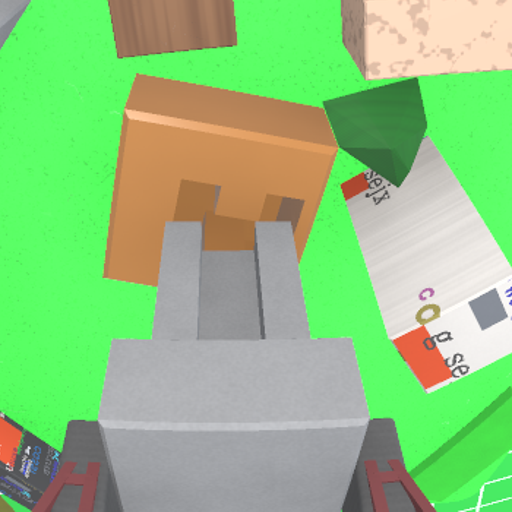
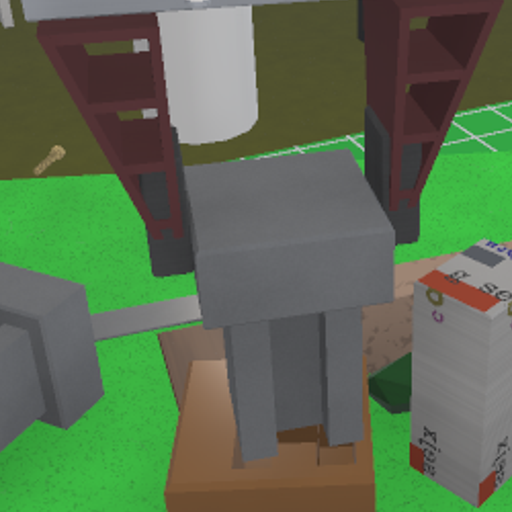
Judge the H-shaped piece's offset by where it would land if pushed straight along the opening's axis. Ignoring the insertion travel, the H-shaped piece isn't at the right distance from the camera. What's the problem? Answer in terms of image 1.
It's too far from the camera.

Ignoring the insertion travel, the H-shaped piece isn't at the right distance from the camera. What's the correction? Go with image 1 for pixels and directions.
Bring it closer to the camera.

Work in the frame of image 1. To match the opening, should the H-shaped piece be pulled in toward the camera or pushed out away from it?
Pulled in

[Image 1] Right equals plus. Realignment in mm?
1.1 mm

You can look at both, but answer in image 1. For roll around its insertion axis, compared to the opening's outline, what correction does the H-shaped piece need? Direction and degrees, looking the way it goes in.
Clockwise 11°
